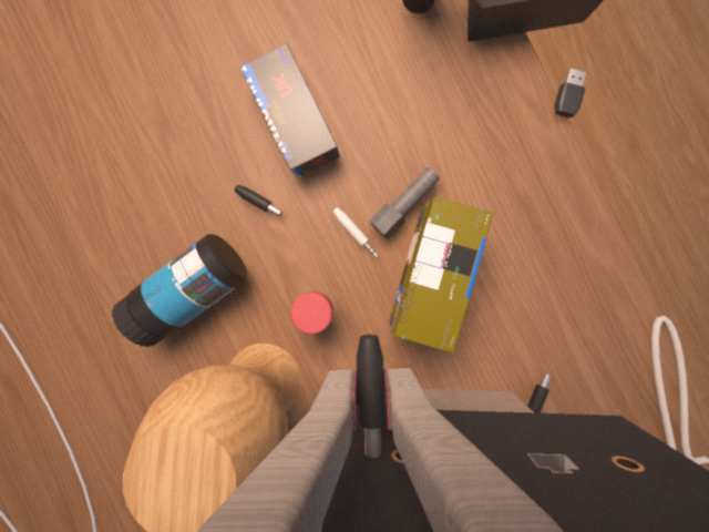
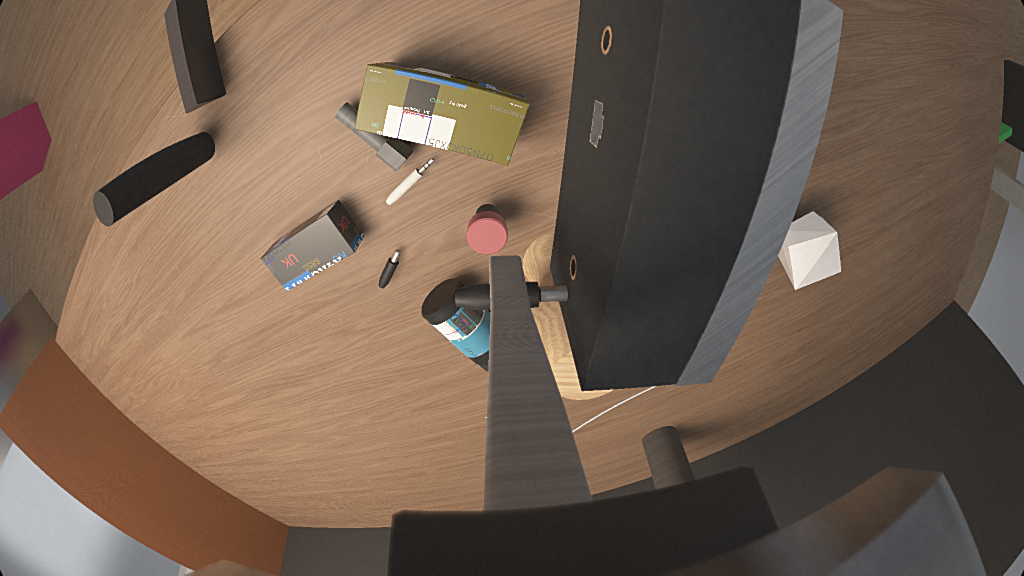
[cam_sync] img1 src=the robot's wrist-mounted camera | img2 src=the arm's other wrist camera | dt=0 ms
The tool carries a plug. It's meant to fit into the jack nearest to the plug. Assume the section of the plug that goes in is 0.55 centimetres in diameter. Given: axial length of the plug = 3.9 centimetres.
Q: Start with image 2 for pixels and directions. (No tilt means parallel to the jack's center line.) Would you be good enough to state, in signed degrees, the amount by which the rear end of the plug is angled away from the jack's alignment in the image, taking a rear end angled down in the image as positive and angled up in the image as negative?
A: +3°
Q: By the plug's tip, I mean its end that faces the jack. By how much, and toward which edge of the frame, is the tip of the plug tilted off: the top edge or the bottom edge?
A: 3° toward the top edge
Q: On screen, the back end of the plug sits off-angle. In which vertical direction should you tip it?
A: Up
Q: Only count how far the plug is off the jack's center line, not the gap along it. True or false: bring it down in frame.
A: False
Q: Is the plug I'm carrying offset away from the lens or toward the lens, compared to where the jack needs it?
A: It's offset away from the lens.
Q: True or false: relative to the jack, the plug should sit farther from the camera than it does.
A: False
